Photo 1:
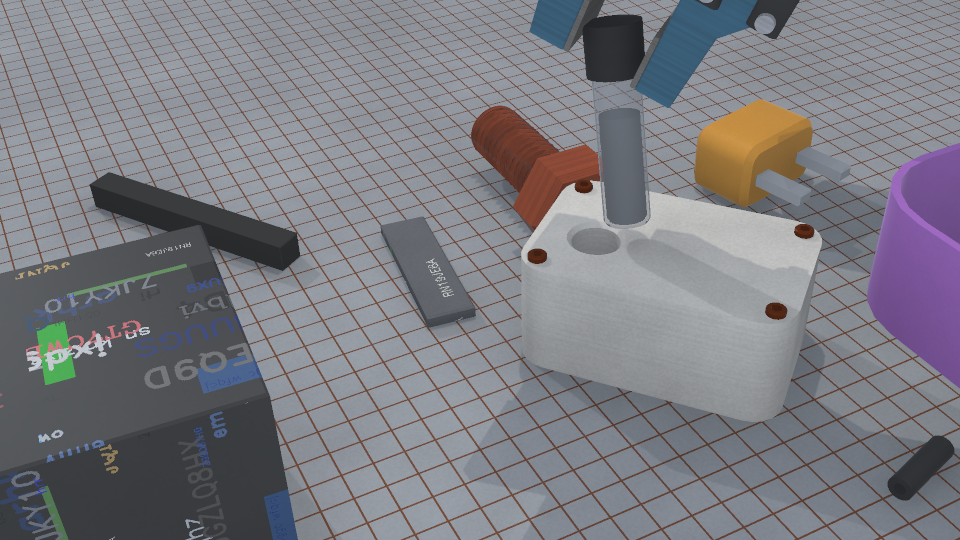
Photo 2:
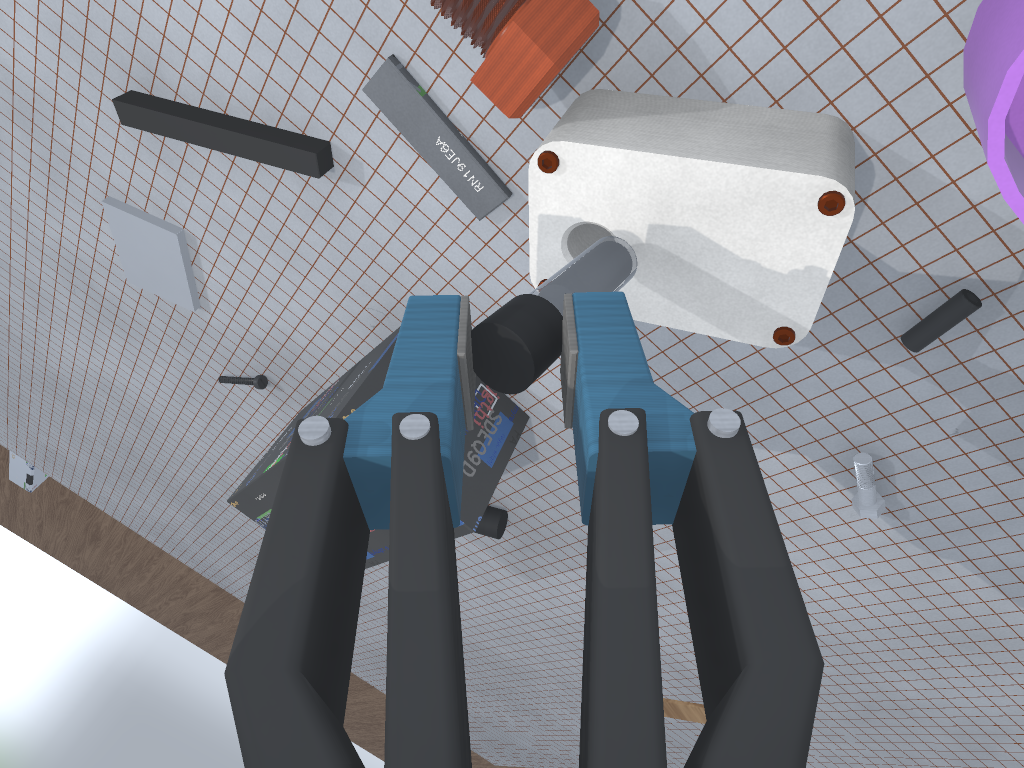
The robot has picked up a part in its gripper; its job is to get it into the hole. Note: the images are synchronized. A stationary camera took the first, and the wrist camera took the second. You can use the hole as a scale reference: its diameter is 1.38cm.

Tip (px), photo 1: (627,221)
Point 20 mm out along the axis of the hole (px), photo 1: (598,176)
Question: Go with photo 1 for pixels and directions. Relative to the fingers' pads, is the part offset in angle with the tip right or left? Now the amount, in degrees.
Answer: Right, 31.3°
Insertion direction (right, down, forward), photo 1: [0.03, 0.80, 0.59]
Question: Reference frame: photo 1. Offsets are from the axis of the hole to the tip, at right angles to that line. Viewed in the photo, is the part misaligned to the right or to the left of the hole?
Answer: Right
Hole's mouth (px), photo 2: (590,249)
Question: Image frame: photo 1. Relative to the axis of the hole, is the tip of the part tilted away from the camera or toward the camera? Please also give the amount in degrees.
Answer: Toward, 12.6°
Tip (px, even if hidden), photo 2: (614,259)
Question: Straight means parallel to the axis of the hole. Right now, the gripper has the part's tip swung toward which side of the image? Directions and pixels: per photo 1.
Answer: Right
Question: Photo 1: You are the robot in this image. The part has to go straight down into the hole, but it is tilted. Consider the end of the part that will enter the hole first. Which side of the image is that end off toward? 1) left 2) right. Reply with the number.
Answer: 2
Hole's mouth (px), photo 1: (596,237)
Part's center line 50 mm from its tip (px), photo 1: (613,40)
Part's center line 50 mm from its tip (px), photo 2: (513,347)
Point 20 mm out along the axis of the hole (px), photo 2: (568,292)
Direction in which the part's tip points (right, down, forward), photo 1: [0.12, 0.91, 0.39]
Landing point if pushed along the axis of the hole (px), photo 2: (620,246)
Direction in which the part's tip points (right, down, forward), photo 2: [0.51, -0.48, 0.71]
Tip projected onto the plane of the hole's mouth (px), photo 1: (626,239)
